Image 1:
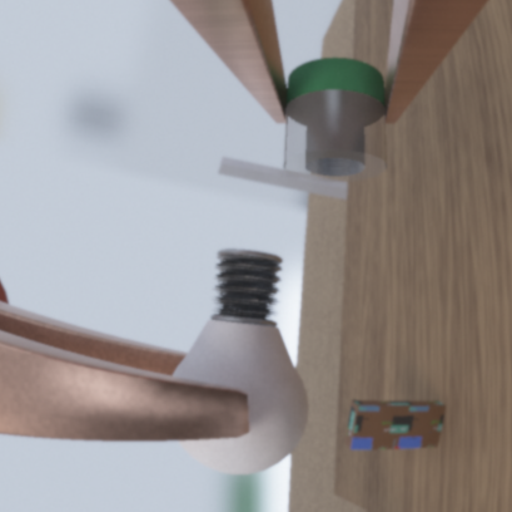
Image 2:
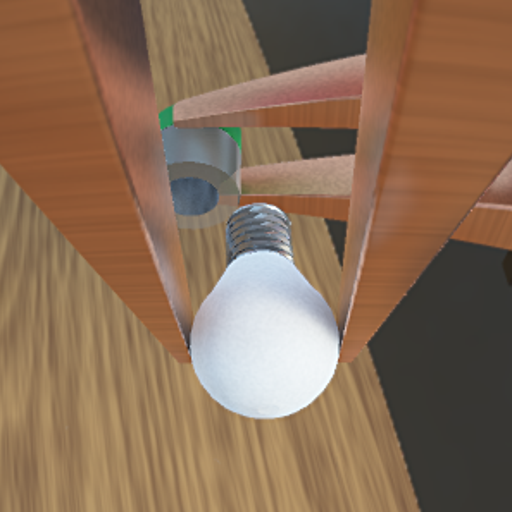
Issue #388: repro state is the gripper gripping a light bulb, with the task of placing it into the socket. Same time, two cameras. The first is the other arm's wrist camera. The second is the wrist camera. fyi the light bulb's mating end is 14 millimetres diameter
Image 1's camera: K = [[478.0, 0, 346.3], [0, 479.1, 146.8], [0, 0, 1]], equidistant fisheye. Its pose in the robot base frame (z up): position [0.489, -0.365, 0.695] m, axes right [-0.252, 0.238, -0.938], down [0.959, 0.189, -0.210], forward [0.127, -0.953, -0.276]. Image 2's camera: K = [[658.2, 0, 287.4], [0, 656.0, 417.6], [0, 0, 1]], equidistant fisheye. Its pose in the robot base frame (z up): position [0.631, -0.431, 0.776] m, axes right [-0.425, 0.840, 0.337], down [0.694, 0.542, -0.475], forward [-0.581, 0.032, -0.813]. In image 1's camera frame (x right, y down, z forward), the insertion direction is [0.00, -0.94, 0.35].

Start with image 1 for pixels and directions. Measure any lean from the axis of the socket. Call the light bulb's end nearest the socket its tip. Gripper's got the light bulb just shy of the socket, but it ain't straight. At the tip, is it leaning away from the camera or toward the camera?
Away
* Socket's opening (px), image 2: (189, 197)
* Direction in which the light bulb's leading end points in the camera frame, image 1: [0.06, -0.92, 0.38]
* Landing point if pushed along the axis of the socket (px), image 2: (257, 147)
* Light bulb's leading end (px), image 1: (250, 254)
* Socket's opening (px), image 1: (335, 167)
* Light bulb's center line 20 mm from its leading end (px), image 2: (262, 298)
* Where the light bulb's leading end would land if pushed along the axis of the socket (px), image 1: (256, 142)
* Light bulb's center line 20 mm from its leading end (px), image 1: (241, 353)
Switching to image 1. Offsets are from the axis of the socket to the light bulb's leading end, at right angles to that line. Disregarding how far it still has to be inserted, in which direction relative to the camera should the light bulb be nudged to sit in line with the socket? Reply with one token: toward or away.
away
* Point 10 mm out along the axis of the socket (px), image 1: (334, 207)
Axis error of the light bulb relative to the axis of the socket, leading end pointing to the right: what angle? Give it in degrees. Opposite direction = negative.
+3
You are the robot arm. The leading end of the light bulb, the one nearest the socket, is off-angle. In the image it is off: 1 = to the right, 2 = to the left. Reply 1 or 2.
1
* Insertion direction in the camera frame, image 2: [-0.03, -0.92, 0.40]
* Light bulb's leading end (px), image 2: (258, 224)
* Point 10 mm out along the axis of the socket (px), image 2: (187, 226)
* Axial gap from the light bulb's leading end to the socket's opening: 24 mm
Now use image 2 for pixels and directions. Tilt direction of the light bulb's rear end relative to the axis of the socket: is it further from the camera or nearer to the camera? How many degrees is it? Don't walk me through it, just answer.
Nearer, 3°
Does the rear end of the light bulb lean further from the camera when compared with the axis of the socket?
No
